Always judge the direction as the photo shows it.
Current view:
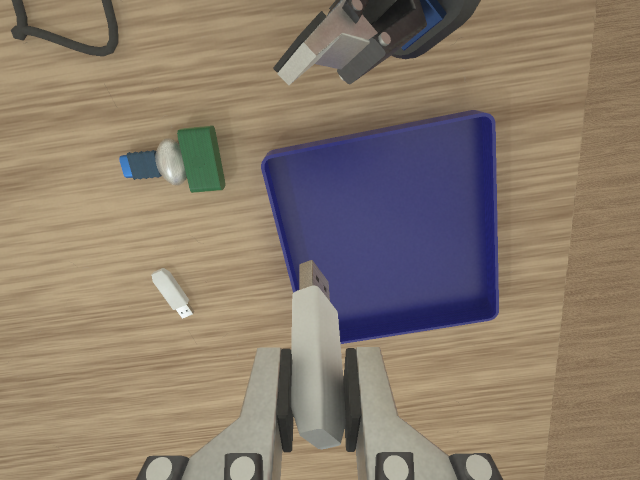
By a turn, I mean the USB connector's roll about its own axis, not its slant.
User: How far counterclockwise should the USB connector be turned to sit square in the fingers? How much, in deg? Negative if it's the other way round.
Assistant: -26.5
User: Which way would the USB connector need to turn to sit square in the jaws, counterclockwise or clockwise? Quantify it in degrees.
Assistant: 26.5 deg clockwise
